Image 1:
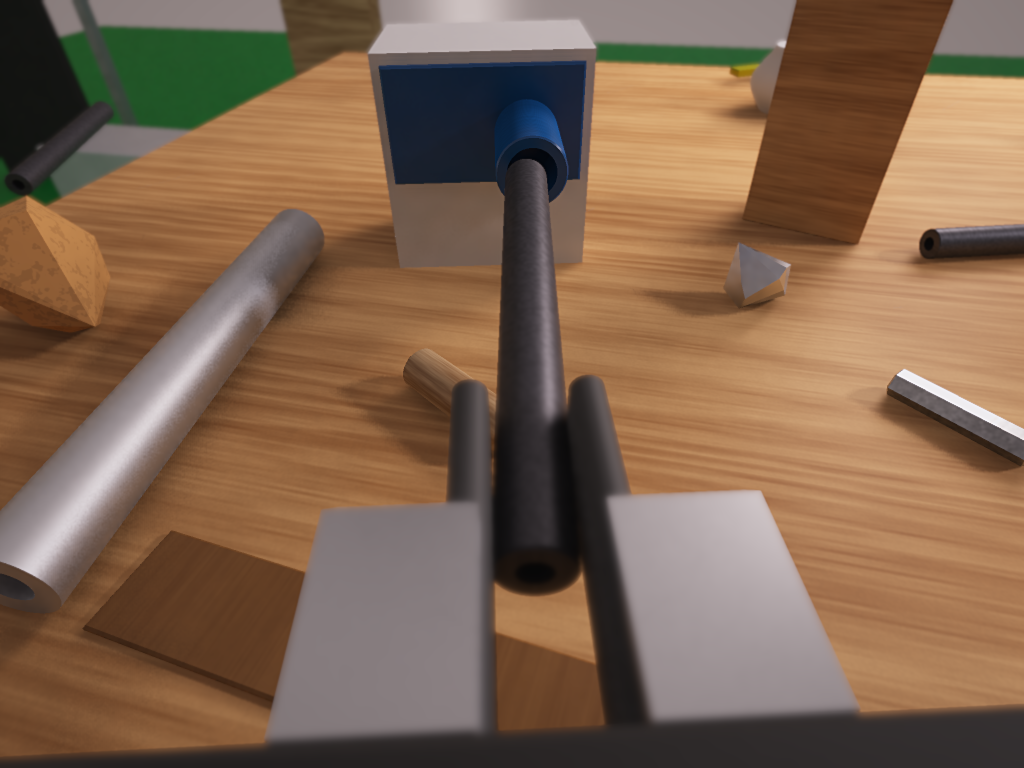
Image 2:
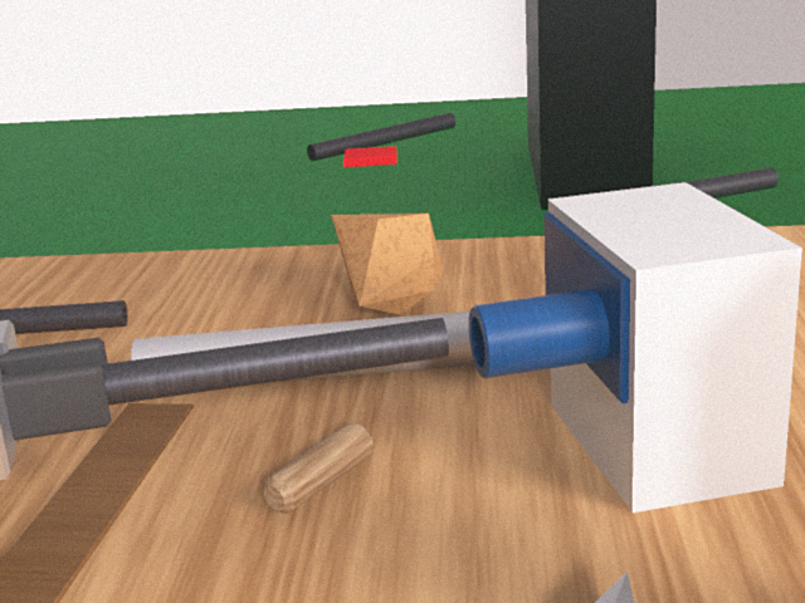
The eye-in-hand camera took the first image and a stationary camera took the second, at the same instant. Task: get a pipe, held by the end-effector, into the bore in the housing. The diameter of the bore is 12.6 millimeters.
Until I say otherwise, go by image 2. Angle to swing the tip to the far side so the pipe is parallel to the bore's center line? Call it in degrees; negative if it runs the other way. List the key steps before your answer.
If it were straight, the pipe would be seen about 78° from end-on
It's seen about 81° from end-on
Its tail end leans 81 - 78 = 3° to the far side, so its tip points to the near side
Final answer: 3

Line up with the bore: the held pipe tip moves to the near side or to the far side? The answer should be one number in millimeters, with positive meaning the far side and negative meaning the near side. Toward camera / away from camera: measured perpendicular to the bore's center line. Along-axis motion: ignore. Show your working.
Image 2: tip at [444, 337], bore at [477, 342]
Image 1: tip at [525, 179], bore at [532, 173]
Let g be the gap along the axis, d the offset away from image 2's camera, and s the offset downward in image 2
s ≈ -2.3 mm
In image 2 it looks 7.8 mm out along the axis: 0.97 g + 0.23 d = 7.8
In image 1 it looks -1.6 mm across the axis (right is positive): -0.96 d + 0.27 s = -1.6
Solving: g = 7.8 mm, d = 1.0 mm
Final answer: -1.0

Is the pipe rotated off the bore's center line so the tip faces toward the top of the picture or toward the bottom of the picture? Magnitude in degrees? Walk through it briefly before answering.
Tip at [444, 337]
50 mm back along its center line: [238, 366]
If it were straight, that would be at [238, 366]
The difference has a component of 0.5 px toward the top of the picture
At about 4.22 px/mm, that's 0.5 / 4.22 = 0.1 mm
Its tail end leans asin(0.1 / 50) = 0° that way
Final answer: 0 degrees
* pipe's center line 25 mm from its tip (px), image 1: [527, 229]
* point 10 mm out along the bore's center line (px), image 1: [534, 190]
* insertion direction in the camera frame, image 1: [-0.03, -0.65, 0.76]
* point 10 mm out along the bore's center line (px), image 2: [437, 347]
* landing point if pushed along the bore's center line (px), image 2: [475, 332]
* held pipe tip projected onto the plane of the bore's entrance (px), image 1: [524, 167]
